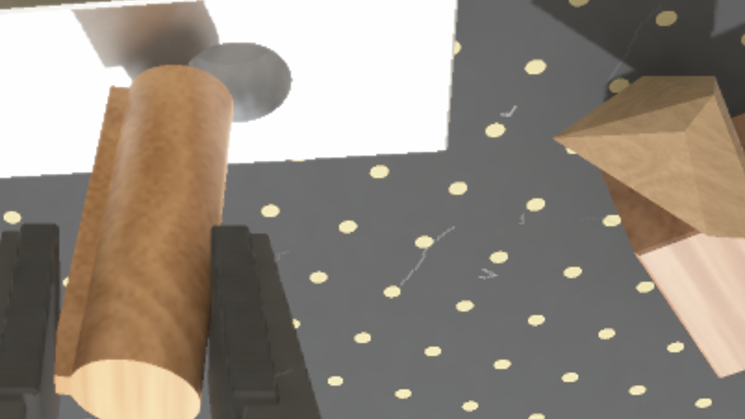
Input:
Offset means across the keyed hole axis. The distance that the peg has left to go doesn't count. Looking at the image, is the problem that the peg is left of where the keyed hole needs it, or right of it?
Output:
It's left of it.
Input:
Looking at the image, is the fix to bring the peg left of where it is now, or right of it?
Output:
The fix is to bring it right.
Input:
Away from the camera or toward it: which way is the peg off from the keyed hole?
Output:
toward
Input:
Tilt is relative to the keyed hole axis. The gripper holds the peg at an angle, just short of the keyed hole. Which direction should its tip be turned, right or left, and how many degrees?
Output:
Left, 9 degrees
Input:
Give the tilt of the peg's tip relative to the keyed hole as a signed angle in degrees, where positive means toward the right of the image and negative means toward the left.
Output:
+9°
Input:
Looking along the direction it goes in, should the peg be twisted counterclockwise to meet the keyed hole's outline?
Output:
Yes.
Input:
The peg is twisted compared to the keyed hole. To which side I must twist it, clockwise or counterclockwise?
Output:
Counterclockwise
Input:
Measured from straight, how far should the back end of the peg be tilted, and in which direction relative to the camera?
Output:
4°, toward the camera
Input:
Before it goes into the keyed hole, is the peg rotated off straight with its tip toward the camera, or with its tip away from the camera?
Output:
It's rotated with its tip toward the camera.
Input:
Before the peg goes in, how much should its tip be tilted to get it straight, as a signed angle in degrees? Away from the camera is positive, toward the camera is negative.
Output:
+4°
